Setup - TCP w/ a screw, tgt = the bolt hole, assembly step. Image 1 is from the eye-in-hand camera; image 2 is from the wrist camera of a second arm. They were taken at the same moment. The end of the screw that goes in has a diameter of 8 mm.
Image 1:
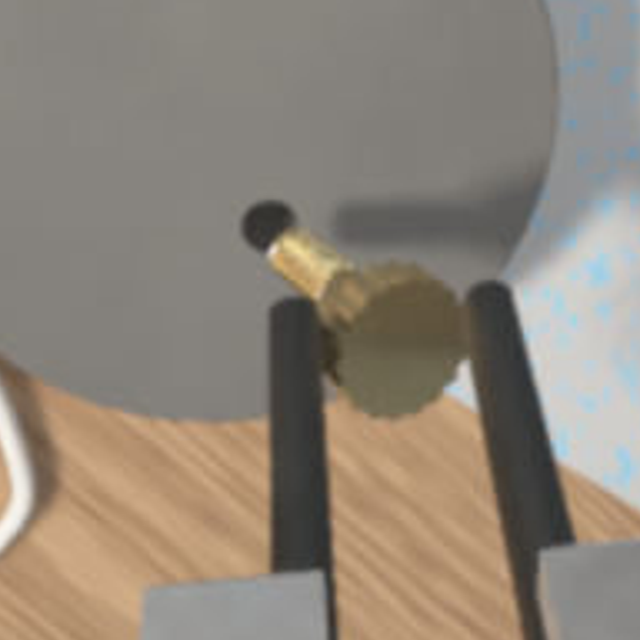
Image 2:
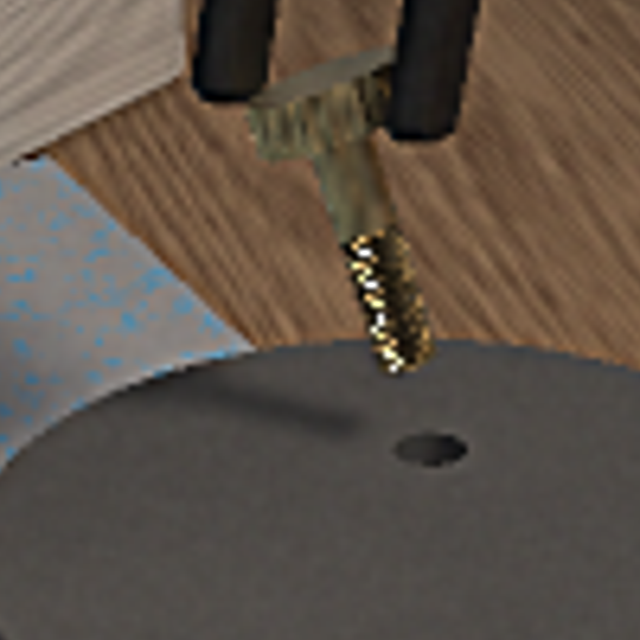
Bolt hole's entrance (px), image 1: (270, 226)
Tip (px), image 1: (294, 252)
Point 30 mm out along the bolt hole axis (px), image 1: (275, 312)
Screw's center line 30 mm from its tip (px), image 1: (385, 333)
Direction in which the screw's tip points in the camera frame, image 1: [-0.46, -0.18, 0.87]
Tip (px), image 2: (408, 362)
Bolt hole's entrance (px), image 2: (430, 449)
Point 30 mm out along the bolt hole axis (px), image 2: (441, 216)
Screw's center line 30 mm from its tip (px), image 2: (335, 123)
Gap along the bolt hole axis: 11.0 mm
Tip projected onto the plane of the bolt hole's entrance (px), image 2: (405, 444)
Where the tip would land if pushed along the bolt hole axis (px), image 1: (291, 224)
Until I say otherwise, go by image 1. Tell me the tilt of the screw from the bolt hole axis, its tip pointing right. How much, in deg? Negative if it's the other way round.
-21
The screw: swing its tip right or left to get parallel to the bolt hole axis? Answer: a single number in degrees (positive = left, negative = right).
-21
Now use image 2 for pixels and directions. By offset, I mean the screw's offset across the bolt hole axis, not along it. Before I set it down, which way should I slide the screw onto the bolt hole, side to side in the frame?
Right
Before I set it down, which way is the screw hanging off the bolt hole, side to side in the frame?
Left
